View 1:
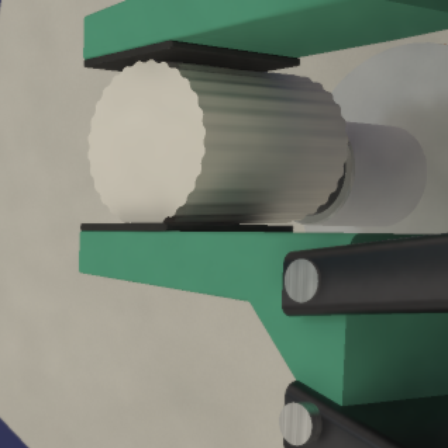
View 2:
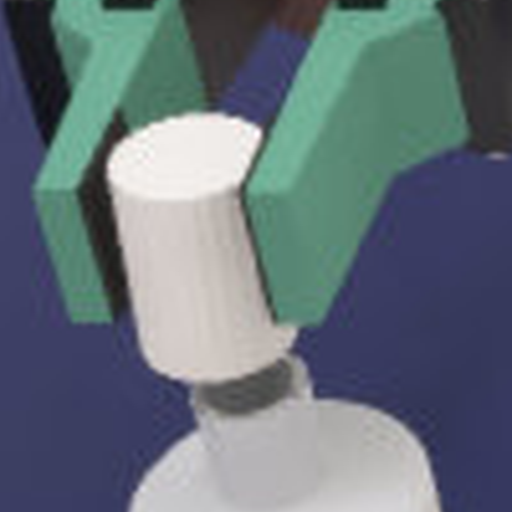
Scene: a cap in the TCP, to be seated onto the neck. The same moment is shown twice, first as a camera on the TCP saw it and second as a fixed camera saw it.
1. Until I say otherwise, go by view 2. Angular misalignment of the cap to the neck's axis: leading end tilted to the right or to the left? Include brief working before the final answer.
Leading end at (220, 336)
20 mm back along its center line: (198, 215)
If it were straight, that would be at (189, 223)
The difference has a component of 10.3 px to the right
At about 7.47 px/mm, that's 10.3 / 7.47 = 1.4 mm
Its rear end leans asin(1.4 / 20) = 4° that way, so its leading end points to the left
Answer: left

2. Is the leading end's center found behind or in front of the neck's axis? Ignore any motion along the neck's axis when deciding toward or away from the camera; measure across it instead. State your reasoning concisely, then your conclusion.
View 2: leading end at (220, 336), neck at (248, 383)
View 1: leading end at (284, 149), neck at (310, 172)
Let g be the gap along the axis, d the offset away from view 2's camera, and s the offset to the right in view 2
s ≈ -2.1 mm
In view 2 it looks 7.3 mm out along the axis: 0.79 g + 0.61 d = 7.3
In view 1 it looks 4.0 mm out along the axis: 0.67 g - 0.64 d - 0.38 s = 4.0
Solving: g = 7.2 mm, d = 2.6 mm
Answer: behind

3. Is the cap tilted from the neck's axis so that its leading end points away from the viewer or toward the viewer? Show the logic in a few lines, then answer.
Leading end at (220, 336)
20 mm back along its center line: (198, 215)
If it were straight, that would be at (189, 223)
The difference has a component of 5.6 px away from the viewer
At about 4.26 px/mm, that's 5.6 / 4.26 = 1.3 mm
Its rear end leans asin(1.3 / 20) = 4° that way, so its leading end points toward the viewer
Answer: toward

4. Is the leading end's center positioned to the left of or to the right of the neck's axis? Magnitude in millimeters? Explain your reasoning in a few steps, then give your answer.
Leading end at (220, 336), neck at (248, 383)
Gap along the axis ≈ 7.3 mm
Pushed straight on, it lands at (231, 376)
Its miss has a component of 15.2 px to the left
Scale that way ≈ 7.26 px/mm
Offset = 15.2 / 7.26 = 2.1 mm
Answer: 2.1 mm left
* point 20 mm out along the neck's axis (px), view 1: (214, 166)
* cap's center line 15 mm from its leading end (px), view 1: (216, 147)
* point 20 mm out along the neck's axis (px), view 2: (219, 271)
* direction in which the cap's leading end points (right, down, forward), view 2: [0.06, 0.84, 0.54]
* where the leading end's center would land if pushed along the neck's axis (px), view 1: (318, 152)

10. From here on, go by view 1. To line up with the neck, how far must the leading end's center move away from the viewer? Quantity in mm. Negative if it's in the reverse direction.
1.1

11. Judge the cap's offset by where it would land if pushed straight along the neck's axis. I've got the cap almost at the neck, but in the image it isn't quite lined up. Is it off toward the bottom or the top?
top

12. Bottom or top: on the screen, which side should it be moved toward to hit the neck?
bottom

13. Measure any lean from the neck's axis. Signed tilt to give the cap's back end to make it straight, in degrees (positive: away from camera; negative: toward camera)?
+5°
